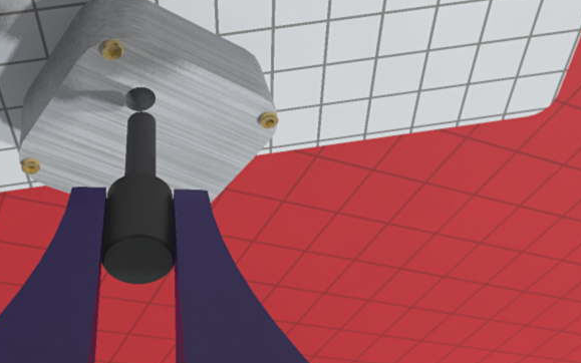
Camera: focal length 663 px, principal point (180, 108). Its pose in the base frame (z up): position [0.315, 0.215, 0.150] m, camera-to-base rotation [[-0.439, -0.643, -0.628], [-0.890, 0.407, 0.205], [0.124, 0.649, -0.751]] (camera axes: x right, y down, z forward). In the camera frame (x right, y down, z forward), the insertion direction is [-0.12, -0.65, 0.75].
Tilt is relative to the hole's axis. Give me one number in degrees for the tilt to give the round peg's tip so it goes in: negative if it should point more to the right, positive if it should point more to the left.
+5°

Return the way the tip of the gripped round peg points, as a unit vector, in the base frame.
[-0.12, -0.04, -0.99]

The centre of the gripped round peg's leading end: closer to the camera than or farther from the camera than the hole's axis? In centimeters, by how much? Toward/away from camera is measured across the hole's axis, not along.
0.00 cm

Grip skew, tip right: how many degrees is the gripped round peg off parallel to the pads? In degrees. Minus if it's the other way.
0

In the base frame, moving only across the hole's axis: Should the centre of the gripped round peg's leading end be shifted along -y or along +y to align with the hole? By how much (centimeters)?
0.03 cm -y

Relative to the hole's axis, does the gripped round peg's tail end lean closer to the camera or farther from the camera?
Closer
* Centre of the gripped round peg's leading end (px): (141, 123)
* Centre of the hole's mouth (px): (140, 99)
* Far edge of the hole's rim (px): (141, 111)
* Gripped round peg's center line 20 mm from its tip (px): (140, 177)
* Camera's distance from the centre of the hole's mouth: 16.8 cm
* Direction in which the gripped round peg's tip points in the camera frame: [-0.03, -0.58, 0.81]
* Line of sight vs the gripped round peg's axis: 37°
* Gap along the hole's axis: 0.90 cm
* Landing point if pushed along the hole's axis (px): (138, 99)
